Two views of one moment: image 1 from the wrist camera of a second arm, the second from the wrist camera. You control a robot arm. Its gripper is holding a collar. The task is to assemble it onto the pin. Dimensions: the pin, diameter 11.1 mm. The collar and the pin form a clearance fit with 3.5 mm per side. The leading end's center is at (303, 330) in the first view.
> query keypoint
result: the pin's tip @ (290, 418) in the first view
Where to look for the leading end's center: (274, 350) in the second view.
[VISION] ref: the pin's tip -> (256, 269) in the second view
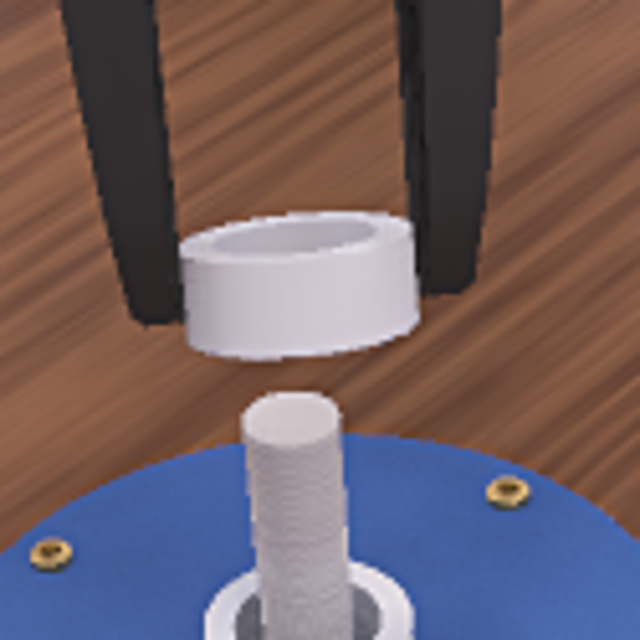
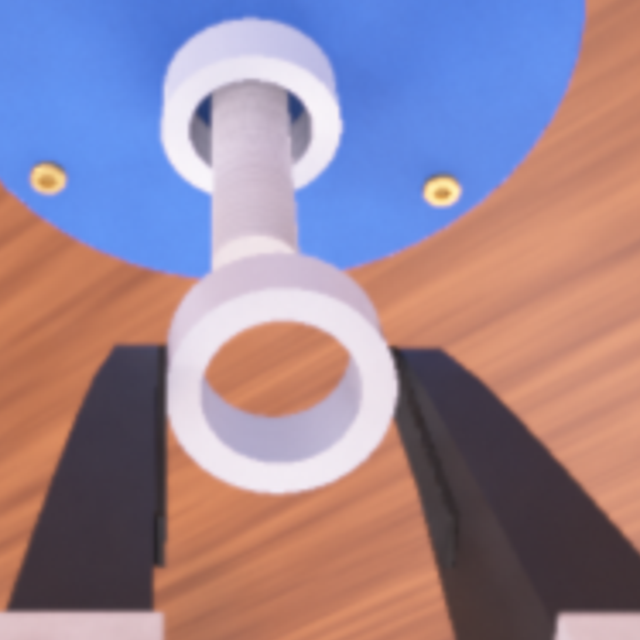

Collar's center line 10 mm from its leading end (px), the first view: (294, 238)
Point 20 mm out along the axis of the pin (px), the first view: (277, 261)
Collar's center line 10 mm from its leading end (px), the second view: (281, 392)
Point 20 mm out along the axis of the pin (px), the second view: (260, 390)
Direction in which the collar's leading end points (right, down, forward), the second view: [-0.01, -0.33, 0.94]
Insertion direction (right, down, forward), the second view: [0.02, -0.61, 0.79]
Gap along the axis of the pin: 12.1 mm
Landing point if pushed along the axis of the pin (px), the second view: (271, 279)
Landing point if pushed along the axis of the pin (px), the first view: (310, 423)
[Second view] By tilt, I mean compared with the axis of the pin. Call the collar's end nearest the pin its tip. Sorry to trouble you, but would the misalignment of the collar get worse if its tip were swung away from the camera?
Yes
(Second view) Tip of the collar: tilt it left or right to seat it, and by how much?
Right by 3°
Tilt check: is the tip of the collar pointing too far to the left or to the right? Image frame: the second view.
left
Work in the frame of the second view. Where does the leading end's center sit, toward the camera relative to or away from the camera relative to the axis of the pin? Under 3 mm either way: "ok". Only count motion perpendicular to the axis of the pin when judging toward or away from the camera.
ok
